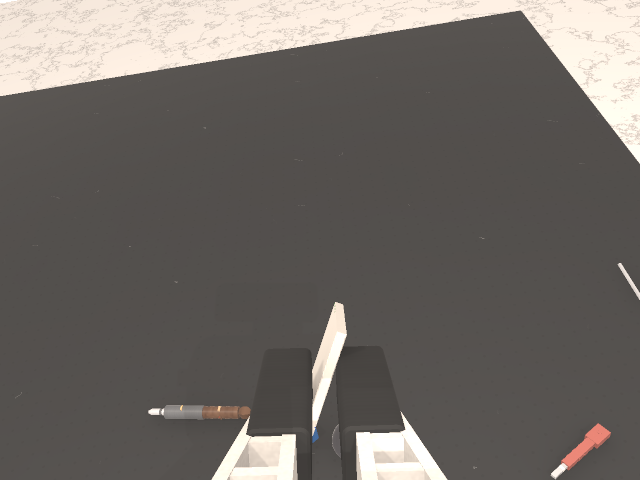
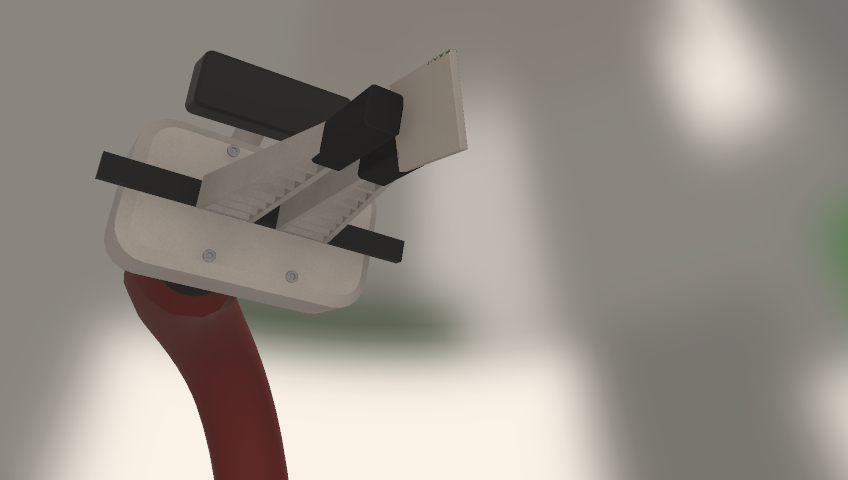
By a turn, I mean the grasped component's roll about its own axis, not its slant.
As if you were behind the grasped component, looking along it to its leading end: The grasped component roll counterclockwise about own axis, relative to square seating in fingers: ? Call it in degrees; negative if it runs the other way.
-19.7
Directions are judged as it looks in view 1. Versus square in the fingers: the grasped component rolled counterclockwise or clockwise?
Clockwise
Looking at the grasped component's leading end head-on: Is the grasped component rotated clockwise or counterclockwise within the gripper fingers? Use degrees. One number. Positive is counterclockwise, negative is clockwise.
19.7
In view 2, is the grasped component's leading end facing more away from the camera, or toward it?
Toward
